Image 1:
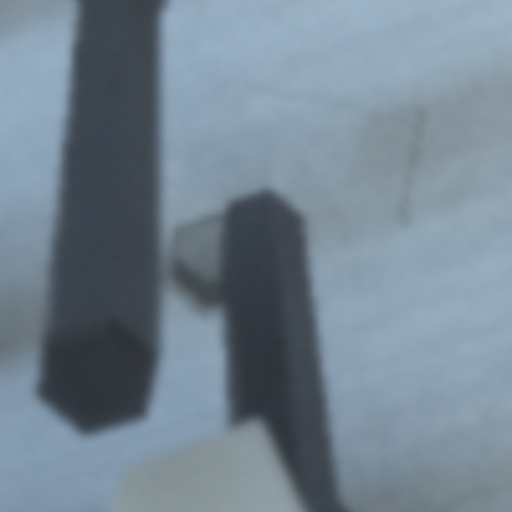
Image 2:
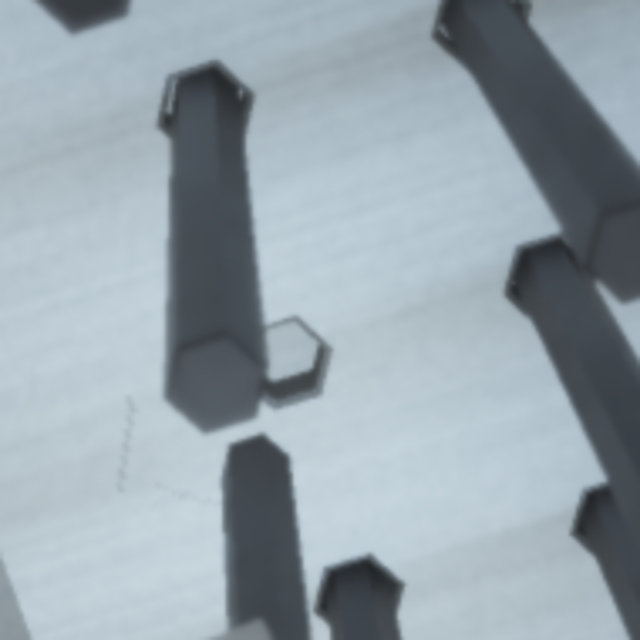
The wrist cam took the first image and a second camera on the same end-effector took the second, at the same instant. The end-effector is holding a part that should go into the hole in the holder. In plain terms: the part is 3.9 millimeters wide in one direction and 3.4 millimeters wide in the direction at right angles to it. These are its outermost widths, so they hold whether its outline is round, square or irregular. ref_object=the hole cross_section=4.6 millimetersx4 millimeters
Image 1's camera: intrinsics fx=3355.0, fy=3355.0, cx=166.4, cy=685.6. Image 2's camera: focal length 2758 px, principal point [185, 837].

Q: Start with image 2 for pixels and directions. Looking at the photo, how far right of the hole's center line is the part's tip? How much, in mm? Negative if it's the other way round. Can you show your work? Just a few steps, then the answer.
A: Tip at [255, 465], hole at [285, 363]
Gap along the axis ≈ 6.8 mm
Pushed straight in, it lands at [252, 430]
Its miss has a component of 39.2 px left
Scale that way ≈ 17.95 px/mm
Offset = 39.2 / 17.95 = 2.2 mm
=> -2.2

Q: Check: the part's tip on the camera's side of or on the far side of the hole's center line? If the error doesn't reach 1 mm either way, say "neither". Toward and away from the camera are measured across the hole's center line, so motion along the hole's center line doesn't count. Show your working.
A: Image 2: tip at [255, 465], hole at [285, 363]
Image 1: tip at [260, 228], hole at [218, 265]
Let g be the gap along the axis, d the offset away from image 2's camera, and s the offset to the right in image 2
s ≈ -2.2 mm
In image 2 it looks 5.2 mm out along the axis: 0.26 g + 0.97 d + 0.03 s = 5.2
In image 1 it looks -1.6 mm out along the axis: 0.3 g - 0.95 d + 0.06 s = -1.6
Solving: g = 6.7 mm, d = 3.6 mm
=> far side
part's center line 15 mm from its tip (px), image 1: [270, 336]
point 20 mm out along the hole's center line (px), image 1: [225, 412]
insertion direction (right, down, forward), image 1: [0.00, -0.42, 0.91]
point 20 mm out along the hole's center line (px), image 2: [298, 468]
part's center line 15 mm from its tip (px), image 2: [262, 554]
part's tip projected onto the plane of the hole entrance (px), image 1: [257, 185]
